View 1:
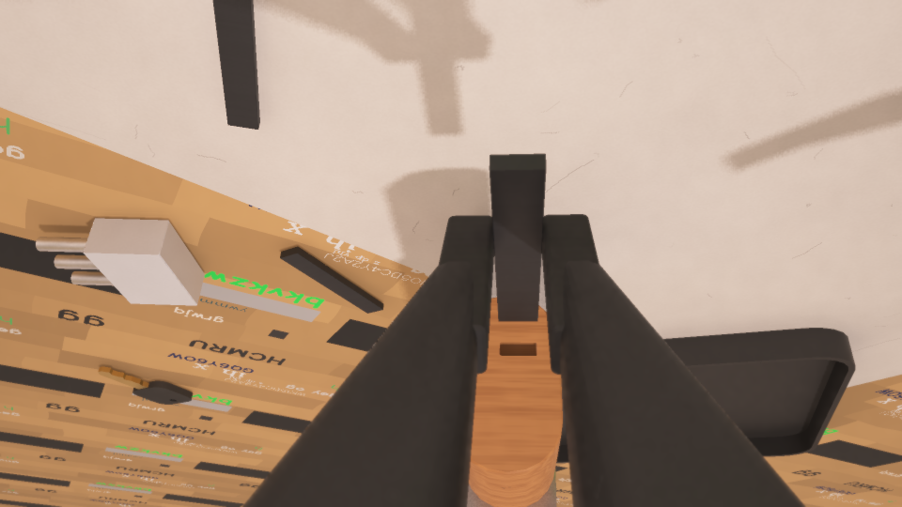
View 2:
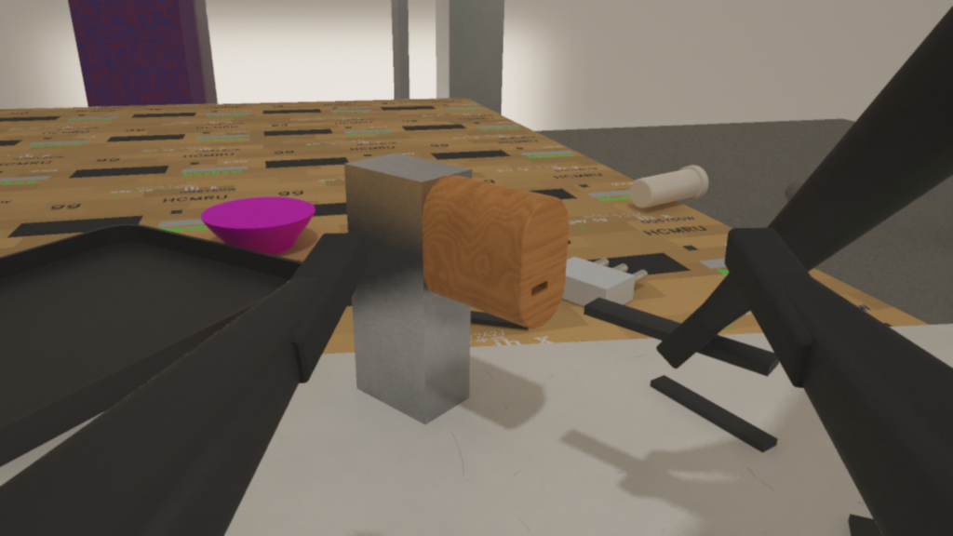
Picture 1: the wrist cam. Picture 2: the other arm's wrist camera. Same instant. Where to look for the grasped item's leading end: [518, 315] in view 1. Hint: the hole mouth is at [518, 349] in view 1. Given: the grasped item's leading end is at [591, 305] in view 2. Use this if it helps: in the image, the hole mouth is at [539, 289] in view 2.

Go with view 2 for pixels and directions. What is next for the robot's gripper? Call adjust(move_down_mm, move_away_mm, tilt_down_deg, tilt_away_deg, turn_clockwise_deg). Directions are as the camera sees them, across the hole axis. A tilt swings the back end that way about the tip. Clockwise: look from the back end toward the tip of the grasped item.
adjust(0.0, 0.0, 0, 0, 0)
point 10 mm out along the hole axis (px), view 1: [518, 330]
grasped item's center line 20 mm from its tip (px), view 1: [517, 266]
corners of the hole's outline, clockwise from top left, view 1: [499, 342], [536, 342], [537, 355], [499, 355]
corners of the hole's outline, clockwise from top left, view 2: [531, 288], [547, 280], [547, 289], [531, 298]
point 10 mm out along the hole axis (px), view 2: [568, 298]
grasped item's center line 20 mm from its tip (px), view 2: [657, 327]
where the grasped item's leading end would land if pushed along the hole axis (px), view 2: [539, 288]
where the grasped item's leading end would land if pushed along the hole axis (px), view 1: [518, 349]
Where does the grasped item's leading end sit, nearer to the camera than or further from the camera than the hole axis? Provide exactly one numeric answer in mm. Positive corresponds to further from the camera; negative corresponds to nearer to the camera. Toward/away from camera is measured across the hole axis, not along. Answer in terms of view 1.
0.0
